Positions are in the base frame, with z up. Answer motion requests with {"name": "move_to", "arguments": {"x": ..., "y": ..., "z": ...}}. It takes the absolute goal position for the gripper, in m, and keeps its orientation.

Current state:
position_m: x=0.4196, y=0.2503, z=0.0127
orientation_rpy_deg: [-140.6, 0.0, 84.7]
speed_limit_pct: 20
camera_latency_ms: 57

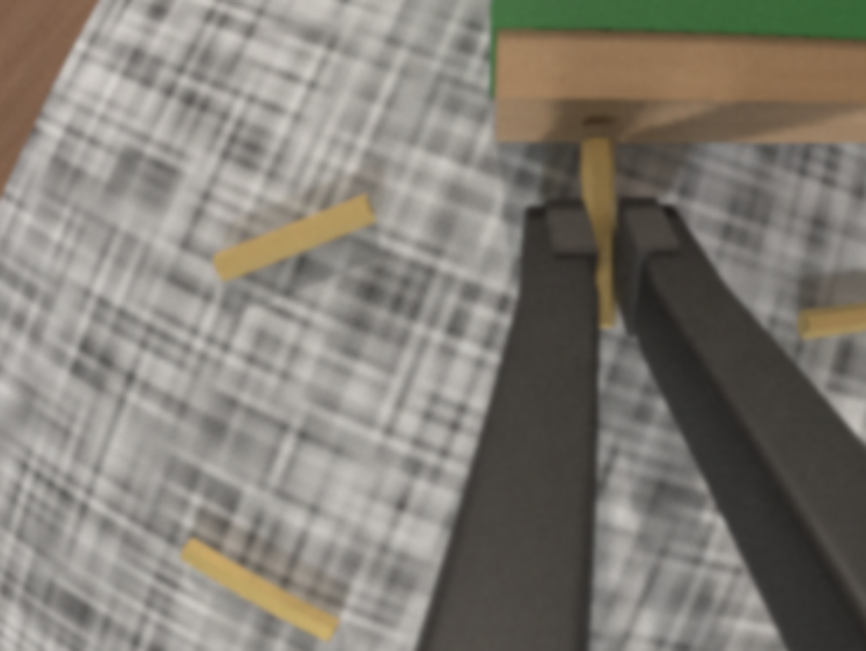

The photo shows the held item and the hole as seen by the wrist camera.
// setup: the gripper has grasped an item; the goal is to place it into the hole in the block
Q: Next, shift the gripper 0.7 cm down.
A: {"name": "move_to", "arguments": {"x": 0.4196, "y": 0.2503, "z": 0.0057}}
